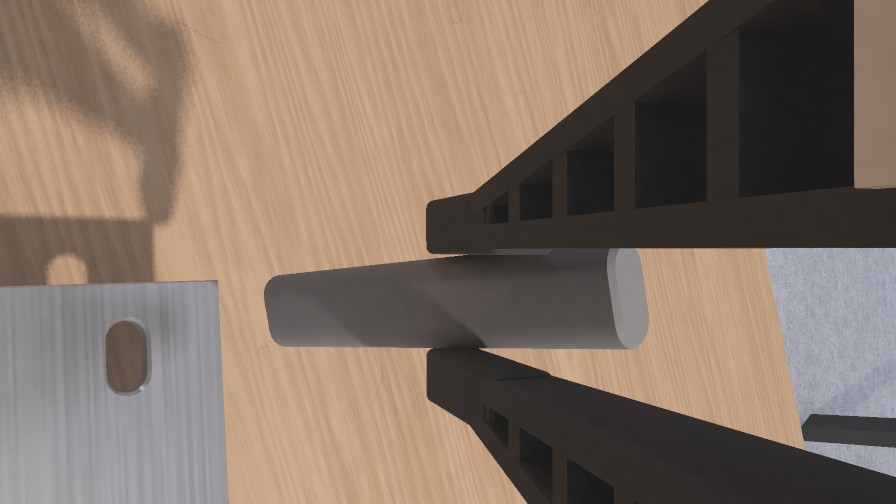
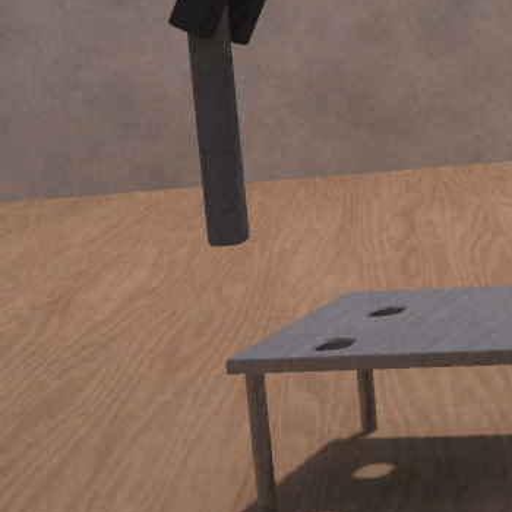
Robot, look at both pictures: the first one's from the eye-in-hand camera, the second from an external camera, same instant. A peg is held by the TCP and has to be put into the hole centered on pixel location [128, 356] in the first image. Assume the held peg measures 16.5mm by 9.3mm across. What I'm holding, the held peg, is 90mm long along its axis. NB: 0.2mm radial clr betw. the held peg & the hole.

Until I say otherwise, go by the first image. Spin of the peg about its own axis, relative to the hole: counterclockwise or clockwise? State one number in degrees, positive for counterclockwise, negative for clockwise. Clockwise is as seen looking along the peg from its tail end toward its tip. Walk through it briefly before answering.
Across its tip, its midline runs from (276, 279) to (287, 342)
Matched to the hole, that would run from (280, 279) to (283, 342)
So it's rolled about 8° counterclockwise
Final answer: 8
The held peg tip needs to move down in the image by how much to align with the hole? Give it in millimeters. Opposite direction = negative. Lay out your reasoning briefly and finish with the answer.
Tip at (281, 310), hole at (128, 356)
Gap along the axis ≈ 29.0 mm
Pushed straight in, it lands at (217, 315)
Its miss has a component of 36.9 px up in the image
Scale that way ≈ 4.13 px/mm
Offset = 36.9 / 4.13 = 8.9 mm
Final answer: 8.9
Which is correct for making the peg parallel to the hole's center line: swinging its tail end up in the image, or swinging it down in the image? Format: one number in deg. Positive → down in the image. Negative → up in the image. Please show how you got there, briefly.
Tip at (281, 310)
50 mm back along its center line: (437, 303)
If it were straight, that would be at (436, 299)
The difference has a component of 3.5 px down in the image
At about 5.48 px/mm, that's 3.5 / 5.48 = 0.6 mm
Its tail end leans asin(0.6 / 50) = 1° that way, so its tip points up in the image
Final answer: -1
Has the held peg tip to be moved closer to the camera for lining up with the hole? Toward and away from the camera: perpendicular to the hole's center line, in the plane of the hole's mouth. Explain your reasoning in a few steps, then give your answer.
The first image: tip at (281, 310), hole at (128, 356)
The second image: tip at (229, 243), hole at (333, 344)
Let g be the gap along the axis, d the offset away from the first image's camera, and s the offset downward in the first image
s ≈ -8.9 mm
In the first image it looks 31.8 mm out along the axis: 0.39 g + 0.92 d + 0.05 s = 31.8
In the second image it looks 28.5 mm out along the axis: 0.99 g + 0.06 d + 0.16 s = 28.5
Solving: g = 28.8 mm, d = 22.8 mm
Final answer: yes
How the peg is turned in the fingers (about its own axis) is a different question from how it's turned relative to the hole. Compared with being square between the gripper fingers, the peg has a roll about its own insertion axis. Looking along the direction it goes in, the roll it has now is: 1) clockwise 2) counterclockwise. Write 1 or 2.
2
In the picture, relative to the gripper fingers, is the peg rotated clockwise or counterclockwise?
It's rotated counterclockwise.
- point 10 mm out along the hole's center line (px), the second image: (330, 306)
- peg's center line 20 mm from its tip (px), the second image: (221, 166)
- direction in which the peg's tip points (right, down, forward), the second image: [0.08, 0.99, 0.15]
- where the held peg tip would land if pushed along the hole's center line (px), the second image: (240, 353)
